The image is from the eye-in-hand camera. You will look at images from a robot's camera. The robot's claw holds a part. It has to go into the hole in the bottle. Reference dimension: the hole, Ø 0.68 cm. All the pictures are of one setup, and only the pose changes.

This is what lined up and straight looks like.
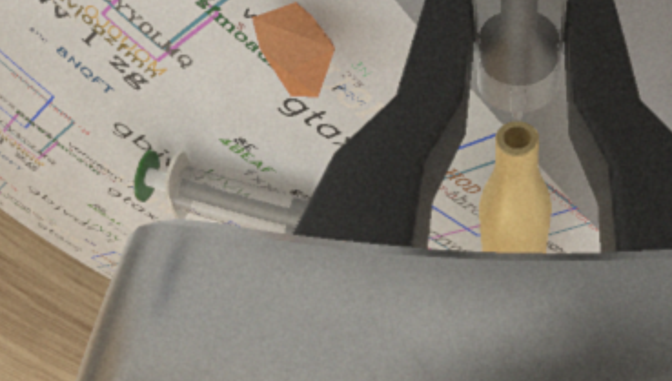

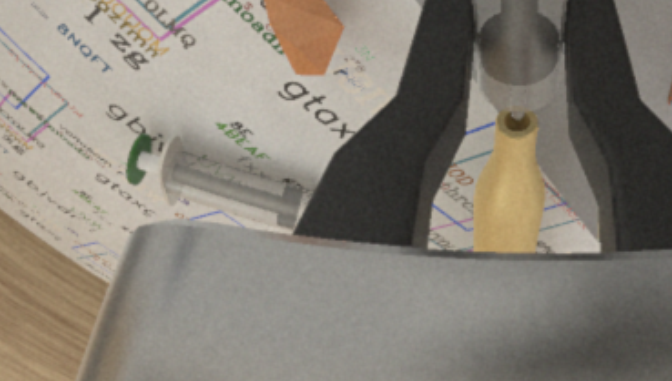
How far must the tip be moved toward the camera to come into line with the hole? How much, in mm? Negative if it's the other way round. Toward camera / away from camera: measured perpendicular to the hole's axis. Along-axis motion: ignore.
-6.0

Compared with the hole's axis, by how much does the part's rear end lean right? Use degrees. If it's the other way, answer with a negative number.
-2

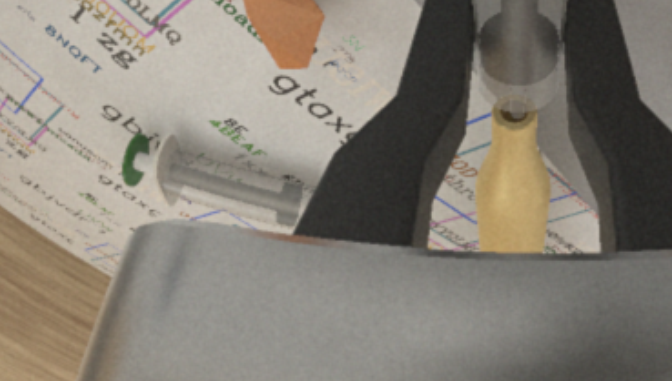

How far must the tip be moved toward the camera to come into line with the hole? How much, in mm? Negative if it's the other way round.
-1.0

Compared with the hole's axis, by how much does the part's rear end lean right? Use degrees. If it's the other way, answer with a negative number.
0

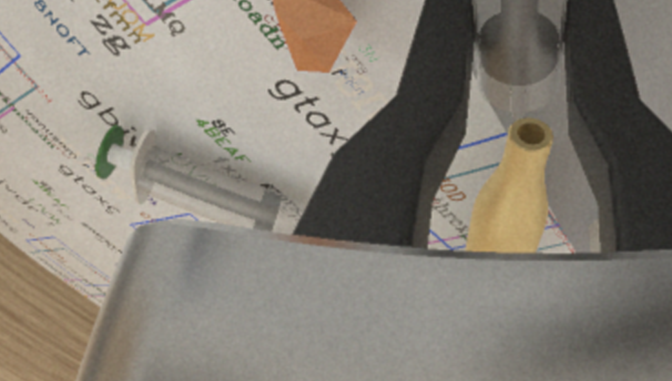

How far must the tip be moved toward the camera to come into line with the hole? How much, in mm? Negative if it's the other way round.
0.0

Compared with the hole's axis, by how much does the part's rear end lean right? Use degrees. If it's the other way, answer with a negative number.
-7

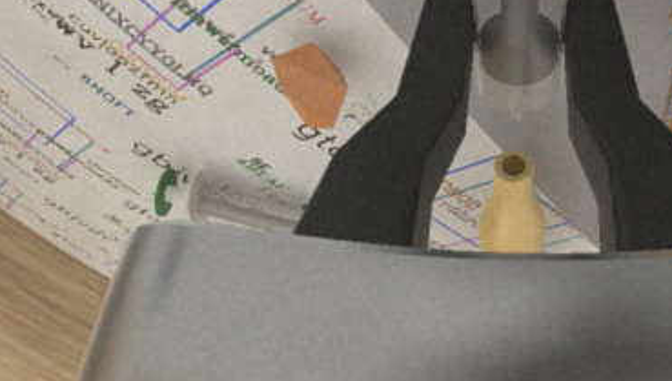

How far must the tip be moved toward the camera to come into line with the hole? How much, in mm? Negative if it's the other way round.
-3.0

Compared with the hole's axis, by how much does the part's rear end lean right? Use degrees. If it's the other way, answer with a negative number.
0

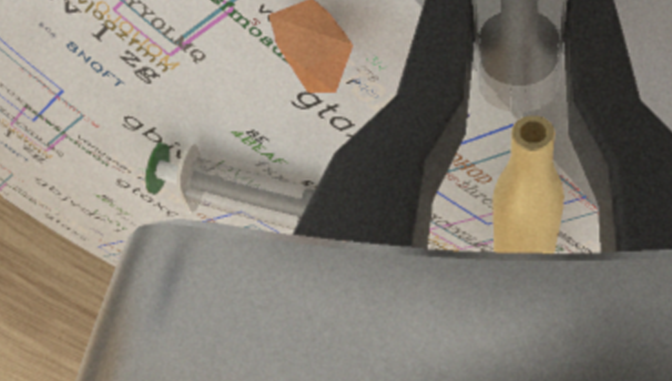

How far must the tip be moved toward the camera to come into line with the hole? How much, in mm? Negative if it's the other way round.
-2.1

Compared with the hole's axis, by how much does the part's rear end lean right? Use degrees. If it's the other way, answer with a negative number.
0

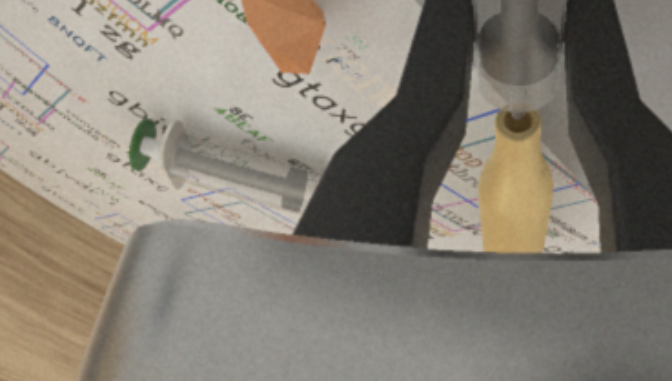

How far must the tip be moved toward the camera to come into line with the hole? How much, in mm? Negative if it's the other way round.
1.6

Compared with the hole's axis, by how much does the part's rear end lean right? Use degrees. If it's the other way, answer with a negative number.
0

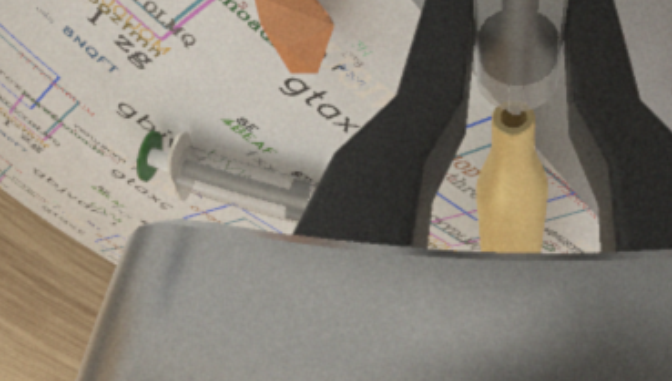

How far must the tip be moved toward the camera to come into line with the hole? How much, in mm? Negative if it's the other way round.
-3.1

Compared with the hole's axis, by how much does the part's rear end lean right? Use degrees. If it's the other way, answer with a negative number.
1
